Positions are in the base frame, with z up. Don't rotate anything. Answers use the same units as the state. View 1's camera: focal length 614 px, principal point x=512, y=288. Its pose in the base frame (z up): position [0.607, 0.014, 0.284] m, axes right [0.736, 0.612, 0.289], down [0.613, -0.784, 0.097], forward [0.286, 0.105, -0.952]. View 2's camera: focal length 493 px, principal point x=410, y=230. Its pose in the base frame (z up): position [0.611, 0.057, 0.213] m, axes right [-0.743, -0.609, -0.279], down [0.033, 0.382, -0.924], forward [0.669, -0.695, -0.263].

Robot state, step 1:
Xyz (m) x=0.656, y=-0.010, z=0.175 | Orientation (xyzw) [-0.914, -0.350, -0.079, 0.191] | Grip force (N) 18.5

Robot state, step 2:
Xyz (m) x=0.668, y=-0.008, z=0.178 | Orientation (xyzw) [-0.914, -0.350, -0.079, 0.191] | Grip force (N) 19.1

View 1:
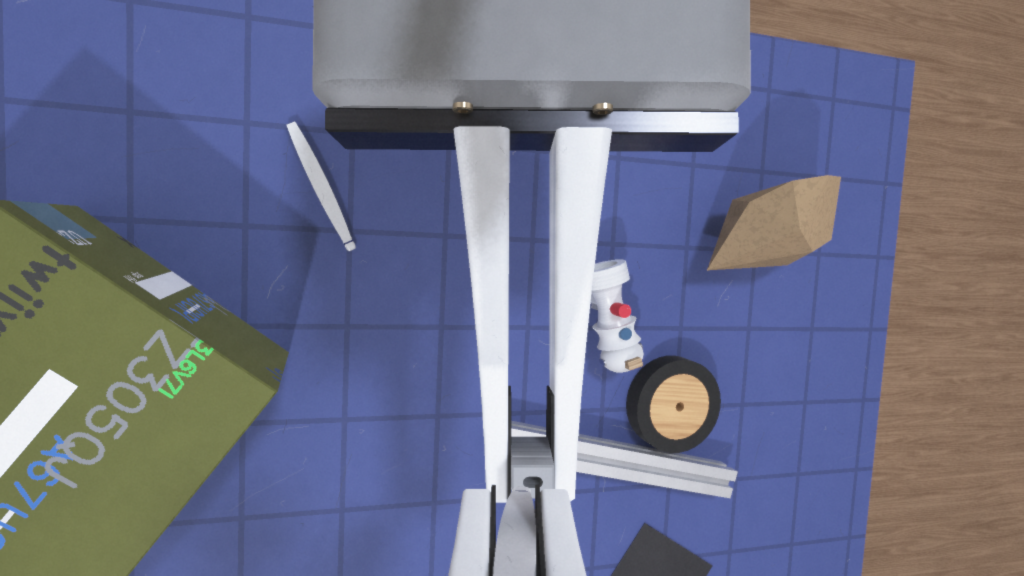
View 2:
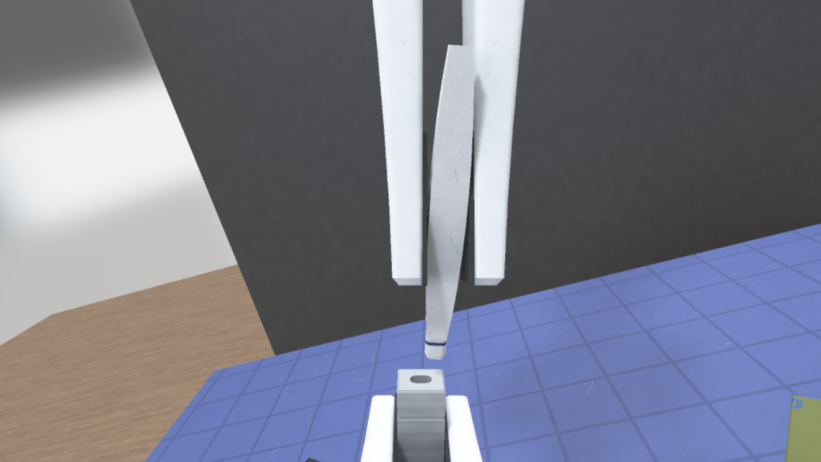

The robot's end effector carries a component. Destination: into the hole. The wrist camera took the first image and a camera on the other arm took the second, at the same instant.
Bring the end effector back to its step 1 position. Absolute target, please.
x=0.656, y=-0.010, z=0.175
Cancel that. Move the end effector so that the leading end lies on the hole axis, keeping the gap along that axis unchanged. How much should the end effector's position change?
x=0.002, y=0.001, z=0.001
